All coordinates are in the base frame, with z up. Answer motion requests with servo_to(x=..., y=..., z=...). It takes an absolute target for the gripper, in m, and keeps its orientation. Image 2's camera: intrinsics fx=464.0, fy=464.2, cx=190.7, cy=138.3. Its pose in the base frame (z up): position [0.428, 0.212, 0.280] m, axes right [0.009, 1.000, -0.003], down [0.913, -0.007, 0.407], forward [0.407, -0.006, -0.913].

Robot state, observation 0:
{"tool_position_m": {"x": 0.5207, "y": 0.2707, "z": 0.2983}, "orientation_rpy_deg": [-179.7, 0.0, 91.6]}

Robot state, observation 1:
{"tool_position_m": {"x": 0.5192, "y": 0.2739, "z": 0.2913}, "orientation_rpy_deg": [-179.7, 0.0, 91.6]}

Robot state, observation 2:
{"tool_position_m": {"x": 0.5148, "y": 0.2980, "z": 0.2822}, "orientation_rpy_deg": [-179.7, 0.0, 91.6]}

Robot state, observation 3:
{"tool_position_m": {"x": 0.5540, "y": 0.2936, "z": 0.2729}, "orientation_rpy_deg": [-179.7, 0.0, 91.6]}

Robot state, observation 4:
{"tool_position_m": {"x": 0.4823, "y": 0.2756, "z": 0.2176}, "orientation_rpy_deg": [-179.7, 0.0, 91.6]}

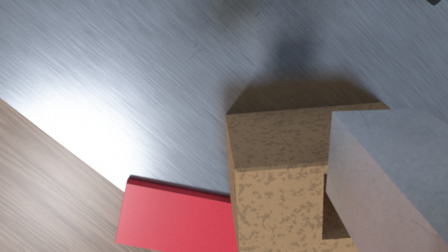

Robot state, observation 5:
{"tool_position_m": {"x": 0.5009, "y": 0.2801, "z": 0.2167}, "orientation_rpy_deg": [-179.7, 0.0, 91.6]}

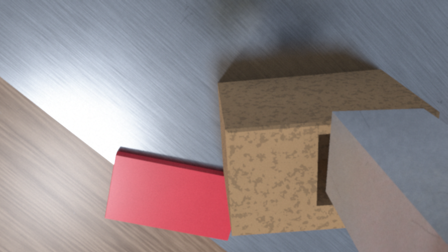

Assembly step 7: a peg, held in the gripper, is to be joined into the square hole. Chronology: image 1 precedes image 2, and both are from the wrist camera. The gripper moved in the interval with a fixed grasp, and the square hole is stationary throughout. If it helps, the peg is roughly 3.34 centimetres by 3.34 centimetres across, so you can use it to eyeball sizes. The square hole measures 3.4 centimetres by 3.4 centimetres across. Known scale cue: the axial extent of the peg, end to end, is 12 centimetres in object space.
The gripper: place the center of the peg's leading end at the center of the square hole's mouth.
servo_to(x=0.5148, y=0.2806, z=0.2041)
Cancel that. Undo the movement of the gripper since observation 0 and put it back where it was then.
servo_to(x=0.5207, y=0.2707, z=0.2983)
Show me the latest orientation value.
[-179.7, 0.0, 91.6]
